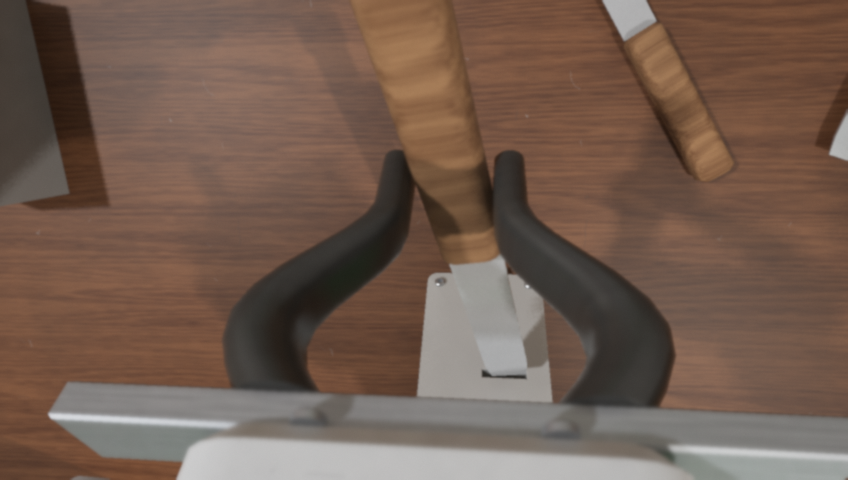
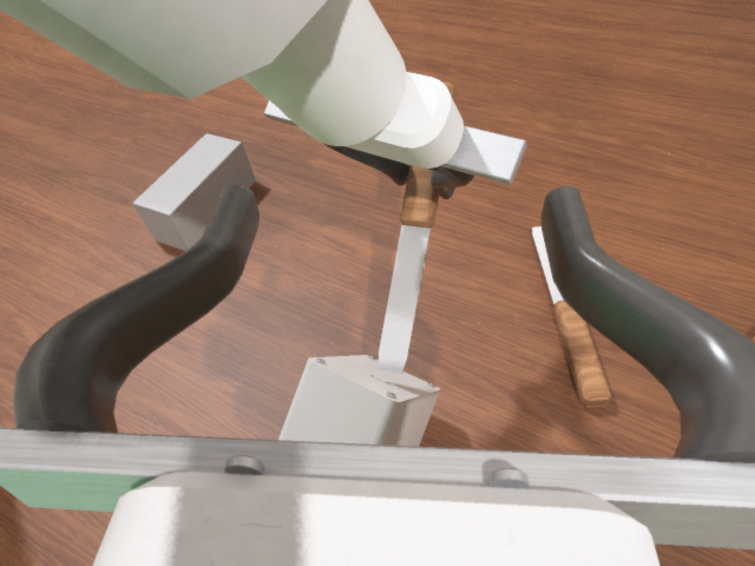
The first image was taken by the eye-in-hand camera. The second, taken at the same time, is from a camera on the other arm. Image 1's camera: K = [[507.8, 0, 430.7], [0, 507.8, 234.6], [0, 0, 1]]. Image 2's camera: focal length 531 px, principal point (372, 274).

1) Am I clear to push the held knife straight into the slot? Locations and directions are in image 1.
Not yet. Tilt the held knife's rear end 10.8° right, pivoting on its tip. Move the held knife 1.7 mm left and 3.3 mm away from the camera. Then slide it straight in.
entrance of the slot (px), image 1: (504, 373)
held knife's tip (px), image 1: (508, 374)
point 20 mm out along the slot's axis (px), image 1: (507, 347)
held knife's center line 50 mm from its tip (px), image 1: (487, 298)
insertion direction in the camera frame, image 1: [0.05, 0.67, 0.74]
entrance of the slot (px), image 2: (385, 382)
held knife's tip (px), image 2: (390, 371)
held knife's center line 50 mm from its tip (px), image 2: (407, 272)
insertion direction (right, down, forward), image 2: [-0.35, 0.94, 0.02]
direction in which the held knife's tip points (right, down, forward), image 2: [-0.18, 0.98, -0.05]
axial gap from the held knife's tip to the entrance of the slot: 6.6 mm
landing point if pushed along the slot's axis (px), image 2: (385, 383)
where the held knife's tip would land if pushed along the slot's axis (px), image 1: (507, 382)
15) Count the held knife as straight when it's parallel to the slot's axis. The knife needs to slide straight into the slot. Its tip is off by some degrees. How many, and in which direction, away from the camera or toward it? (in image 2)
3.2 degrees, toward the camera.
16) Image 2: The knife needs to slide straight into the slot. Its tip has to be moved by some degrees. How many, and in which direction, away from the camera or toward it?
3.2 degrees, away from the camera.
